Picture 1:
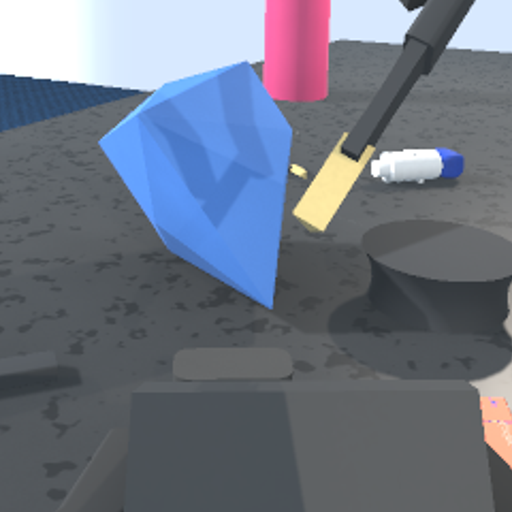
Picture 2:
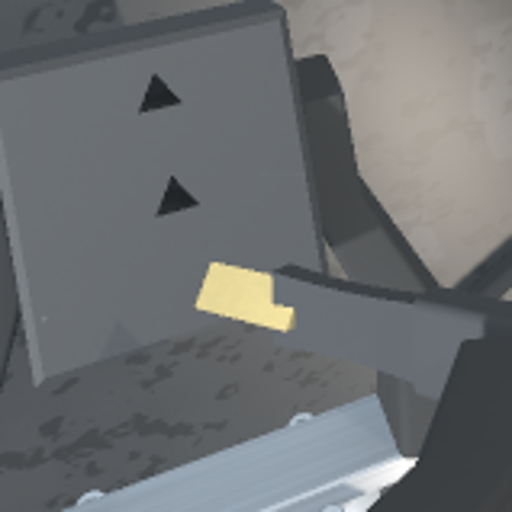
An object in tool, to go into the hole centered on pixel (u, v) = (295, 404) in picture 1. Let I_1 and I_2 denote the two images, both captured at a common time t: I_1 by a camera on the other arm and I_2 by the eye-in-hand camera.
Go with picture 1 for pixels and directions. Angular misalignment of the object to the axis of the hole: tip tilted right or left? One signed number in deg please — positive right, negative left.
-33.9
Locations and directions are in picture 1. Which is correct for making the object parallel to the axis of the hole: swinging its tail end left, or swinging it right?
Left
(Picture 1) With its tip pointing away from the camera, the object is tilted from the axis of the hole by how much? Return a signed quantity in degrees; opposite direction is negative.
2.1
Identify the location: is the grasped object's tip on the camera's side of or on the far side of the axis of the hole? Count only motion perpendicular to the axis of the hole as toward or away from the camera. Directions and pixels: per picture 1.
Camera's side
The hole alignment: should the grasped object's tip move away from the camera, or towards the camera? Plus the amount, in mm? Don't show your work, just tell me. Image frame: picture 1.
Away, 18 mm
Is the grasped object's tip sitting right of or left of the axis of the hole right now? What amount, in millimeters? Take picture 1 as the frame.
Right, 3 mm
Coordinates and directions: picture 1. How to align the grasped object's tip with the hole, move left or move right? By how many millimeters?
Left, 3 mm
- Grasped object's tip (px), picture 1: (308, 225)
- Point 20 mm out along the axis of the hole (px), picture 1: (291, 263)
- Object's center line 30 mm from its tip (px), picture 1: (417, 54)
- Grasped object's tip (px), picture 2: (211, 287)
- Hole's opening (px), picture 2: (158, 96)
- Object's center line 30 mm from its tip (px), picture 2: (430, 340)
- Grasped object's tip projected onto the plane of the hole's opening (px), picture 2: (191, 232)
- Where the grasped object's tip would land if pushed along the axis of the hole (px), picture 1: (314, 391)
